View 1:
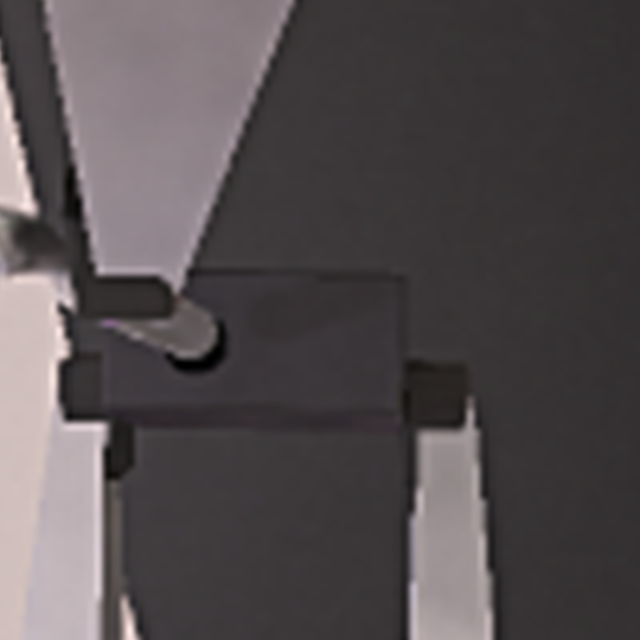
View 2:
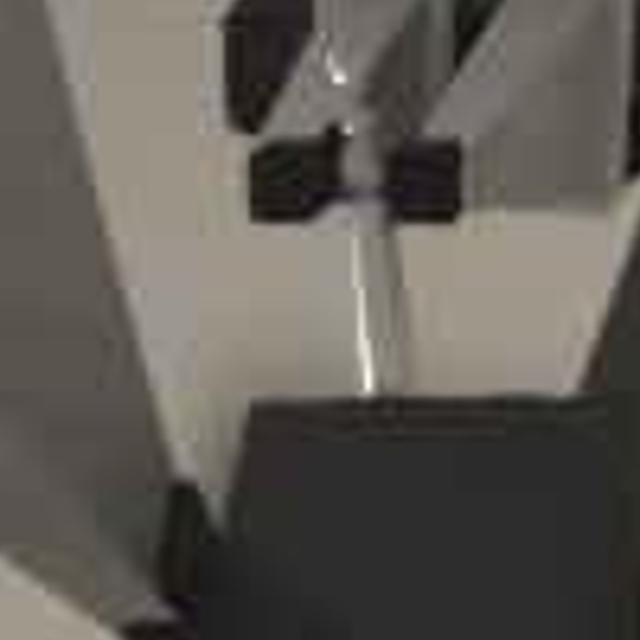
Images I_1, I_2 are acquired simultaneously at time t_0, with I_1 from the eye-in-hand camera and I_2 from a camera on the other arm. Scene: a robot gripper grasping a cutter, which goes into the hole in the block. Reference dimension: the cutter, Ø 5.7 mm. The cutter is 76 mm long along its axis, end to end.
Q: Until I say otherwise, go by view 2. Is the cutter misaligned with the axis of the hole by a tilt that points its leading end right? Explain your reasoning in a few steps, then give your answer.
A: Leading end at [390, 412]
50 mm back along its center line: [361, 151]
If it were straight, that would be at [437, 142]
The difference has a component of 73.3 px left
At about 8.64 px/mm, that's 73.3 / 8.64 = 8.5 mm
Its rear end leans asin(8.5 / 50) = 10° that way, so its leading end points right
=> Yes
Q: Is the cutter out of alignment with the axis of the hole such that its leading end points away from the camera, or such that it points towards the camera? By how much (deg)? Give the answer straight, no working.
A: 3° towards
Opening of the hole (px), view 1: [196, 343]
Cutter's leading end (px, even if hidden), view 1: [192, 333]
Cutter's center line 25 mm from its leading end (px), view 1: [114, 294]
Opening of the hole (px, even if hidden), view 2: [380, 452]
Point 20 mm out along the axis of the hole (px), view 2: [402, 320]
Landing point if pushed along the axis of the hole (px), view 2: [383, 455]
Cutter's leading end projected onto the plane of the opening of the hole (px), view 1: [198, 340]
